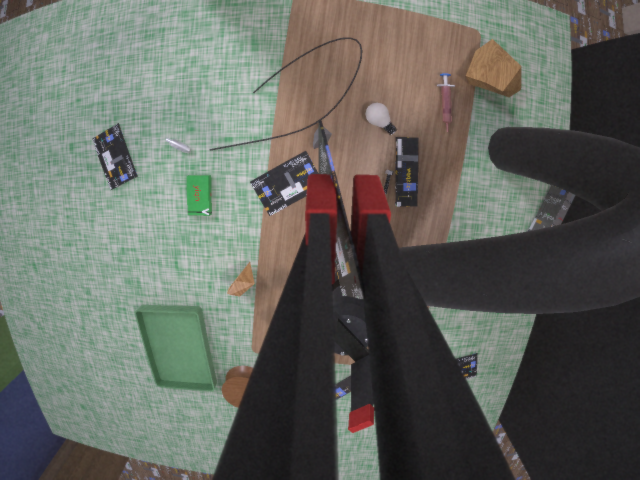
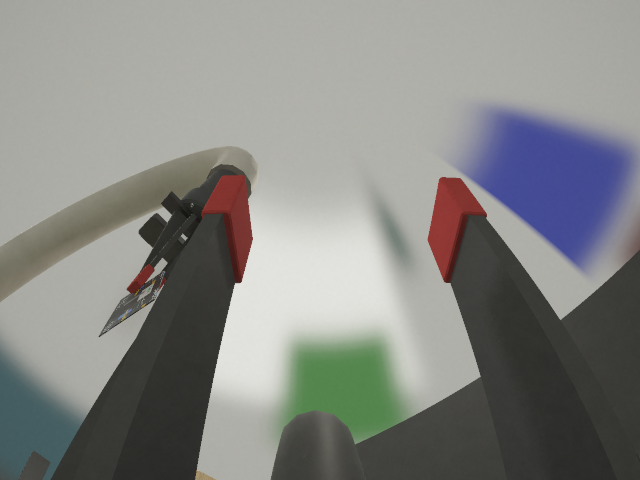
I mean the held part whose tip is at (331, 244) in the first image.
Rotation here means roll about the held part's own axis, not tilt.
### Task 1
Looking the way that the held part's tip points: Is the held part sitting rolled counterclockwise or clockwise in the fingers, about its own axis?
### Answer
Counterclockwise
